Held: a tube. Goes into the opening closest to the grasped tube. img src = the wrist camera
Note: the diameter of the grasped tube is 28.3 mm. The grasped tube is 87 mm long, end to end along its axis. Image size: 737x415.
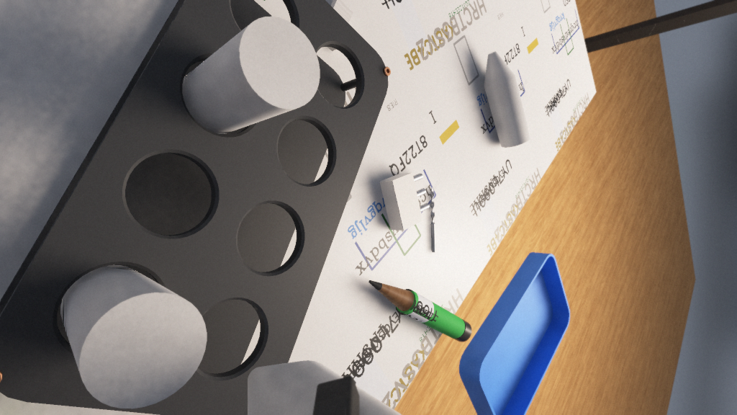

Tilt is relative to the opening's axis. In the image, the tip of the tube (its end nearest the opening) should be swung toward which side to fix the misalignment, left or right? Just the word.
left

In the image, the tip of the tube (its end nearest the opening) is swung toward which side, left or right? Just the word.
right

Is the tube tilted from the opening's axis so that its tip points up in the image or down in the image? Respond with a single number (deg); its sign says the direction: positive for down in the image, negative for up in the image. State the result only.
-2

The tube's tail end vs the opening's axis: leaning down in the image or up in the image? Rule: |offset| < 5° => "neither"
neither

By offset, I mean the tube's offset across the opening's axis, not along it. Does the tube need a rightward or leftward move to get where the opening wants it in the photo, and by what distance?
Rightward, 6.1 mm

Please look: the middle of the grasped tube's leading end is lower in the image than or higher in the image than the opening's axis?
Lower

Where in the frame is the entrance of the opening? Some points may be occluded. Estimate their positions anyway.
[231, 338]

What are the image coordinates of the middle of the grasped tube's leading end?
[257, 377]

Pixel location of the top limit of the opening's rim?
[231, 300]

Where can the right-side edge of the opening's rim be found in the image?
[266, 330]

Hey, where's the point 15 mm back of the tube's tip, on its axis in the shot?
[278, 396]

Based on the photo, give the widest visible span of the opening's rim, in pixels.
84

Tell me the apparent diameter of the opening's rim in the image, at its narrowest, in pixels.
67

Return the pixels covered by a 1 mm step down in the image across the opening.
2.4

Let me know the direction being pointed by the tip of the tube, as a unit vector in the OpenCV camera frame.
[-0.64, -0.04, 0.77]

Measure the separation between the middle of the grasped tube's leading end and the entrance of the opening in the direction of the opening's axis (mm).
37.0

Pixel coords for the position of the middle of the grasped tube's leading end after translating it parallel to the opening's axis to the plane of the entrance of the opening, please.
[216, 347]
